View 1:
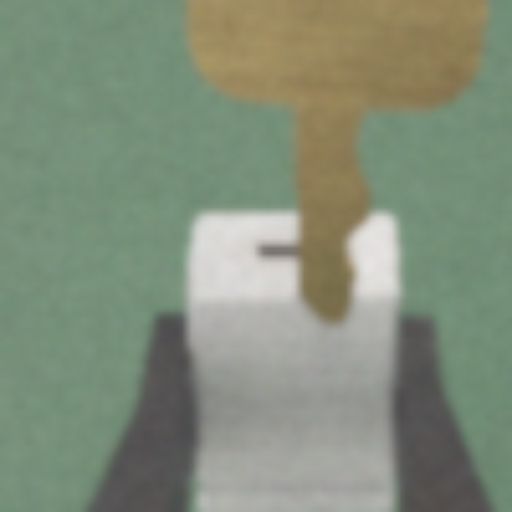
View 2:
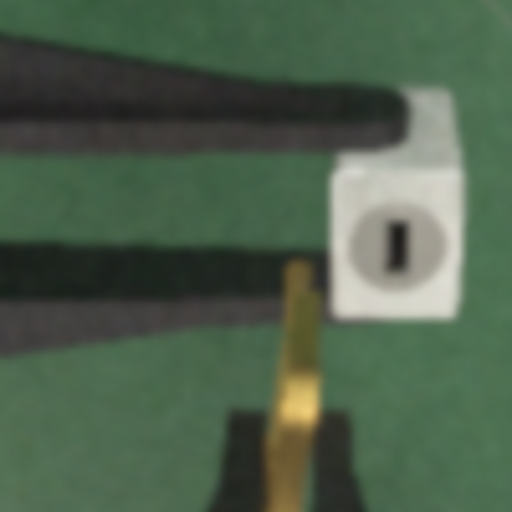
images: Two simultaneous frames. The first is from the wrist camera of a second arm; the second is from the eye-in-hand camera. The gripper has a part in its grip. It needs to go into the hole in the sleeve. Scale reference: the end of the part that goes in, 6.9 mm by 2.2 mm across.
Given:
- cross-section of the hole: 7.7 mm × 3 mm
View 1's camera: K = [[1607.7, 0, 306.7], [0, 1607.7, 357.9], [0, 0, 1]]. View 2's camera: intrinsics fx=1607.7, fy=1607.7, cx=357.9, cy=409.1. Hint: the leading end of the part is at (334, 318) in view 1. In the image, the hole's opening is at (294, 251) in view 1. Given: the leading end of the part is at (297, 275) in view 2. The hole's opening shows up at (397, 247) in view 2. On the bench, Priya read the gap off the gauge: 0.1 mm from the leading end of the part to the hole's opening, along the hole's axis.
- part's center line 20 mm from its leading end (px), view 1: (335, 129)
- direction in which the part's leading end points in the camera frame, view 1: [0.01, 0.82, 0.57]
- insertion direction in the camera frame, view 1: [0.01, 0.82, 0.57]
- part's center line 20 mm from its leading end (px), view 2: (294, 354)
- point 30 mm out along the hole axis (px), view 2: (406, 368)
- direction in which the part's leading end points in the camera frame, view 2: [-0.01, -0.53, 0.84]
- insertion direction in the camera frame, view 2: [-0.01, -0.53, 0.84]
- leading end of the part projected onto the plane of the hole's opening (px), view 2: (297, 274)
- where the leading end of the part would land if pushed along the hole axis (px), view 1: (334, 320)
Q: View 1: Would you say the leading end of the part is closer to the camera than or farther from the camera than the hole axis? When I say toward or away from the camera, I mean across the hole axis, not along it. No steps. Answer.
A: closer
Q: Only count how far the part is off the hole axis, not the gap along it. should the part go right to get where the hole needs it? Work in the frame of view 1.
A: no
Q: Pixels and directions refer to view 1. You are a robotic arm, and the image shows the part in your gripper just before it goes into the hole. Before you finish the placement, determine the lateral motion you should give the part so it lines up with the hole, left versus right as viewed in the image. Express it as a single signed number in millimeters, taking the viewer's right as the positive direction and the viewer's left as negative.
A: -4 mm
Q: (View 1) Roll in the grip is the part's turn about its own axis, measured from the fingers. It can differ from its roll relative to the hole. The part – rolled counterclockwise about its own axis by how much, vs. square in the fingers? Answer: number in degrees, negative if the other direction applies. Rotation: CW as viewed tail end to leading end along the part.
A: -7
